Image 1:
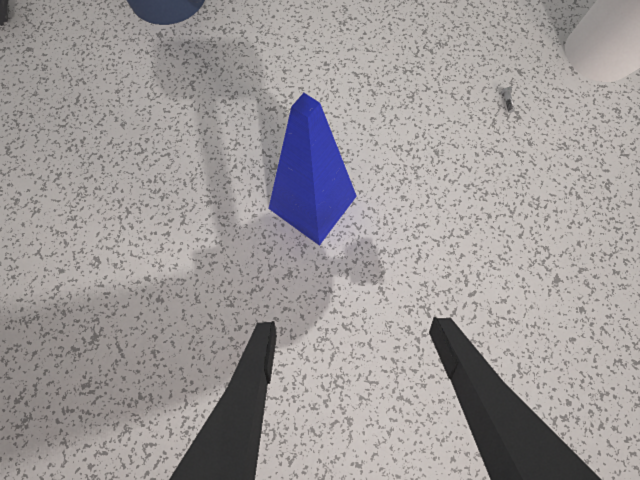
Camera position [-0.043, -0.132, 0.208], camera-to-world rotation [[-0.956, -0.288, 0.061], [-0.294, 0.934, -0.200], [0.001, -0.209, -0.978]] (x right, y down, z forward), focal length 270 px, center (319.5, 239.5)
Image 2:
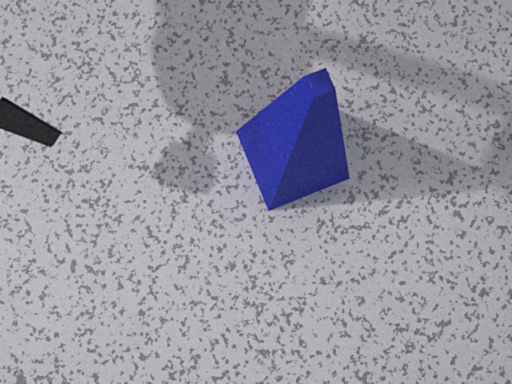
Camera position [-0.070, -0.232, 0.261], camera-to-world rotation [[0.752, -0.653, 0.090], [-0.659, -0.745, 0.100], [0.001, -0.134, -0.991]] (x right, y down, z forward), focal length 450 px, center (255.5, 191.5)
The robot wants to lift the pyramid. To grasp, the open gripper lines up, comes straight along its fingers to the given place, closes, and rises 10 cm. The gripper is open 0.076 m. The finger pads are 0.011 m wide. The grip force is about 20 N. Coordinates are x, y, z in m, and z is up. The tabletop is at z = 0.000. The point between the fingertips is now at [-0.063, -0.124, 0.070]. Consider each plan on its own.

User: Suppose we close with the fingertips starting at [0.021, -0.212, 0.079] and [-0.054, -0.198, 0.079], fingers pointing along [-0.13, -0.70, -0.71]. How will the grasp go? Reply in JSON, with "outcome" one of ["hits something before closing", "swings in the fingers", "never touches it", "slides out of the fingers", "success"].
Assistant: {"outcome": "success"}

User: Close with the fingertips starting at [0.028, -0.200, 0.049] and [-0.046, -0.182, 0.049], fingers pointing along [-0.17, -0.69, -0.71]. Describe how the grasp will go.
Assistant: It's held firmly, and lifts cleanly.

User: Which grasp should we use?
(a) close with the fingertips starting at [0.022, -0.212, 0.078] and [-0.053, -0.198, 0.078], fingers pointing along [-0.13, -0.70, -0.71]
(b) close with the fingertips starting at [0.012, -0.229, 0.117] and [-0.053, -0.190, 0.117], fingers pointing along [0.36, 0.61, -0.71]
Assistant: (a)

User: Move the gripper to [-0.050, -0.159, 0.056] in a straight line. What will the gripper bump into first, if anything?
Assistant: Nothing

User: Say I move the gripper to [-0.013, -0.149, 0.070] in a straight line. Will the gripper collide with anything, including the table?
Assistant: No

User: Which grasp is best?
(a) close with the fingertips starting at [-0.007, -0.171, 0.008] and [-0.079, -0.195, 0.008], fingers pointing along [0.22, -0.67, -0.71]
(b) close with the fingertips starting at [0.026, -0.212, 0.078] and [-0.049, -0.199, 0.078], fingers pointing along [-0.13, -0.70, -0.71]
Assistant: (b)

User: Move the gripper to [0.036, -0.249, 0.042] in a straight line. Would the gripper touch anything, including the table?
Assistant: Yes.

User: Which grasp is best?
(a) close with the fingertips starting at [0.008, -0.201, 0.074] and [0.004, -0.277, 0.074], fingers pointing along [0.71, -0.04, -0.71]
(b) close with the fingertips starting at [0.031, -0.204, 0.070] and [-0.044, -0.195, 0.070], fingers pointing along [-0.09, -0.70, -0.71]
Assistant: (b)

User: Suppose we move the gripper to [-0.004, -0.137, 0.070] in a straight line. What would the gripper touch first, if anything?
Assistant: Nothing

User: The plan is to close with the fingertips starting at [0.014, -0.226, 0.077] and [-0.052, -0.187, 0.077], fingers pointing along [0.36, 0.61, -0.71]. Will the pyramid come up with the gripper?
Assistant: Yes.
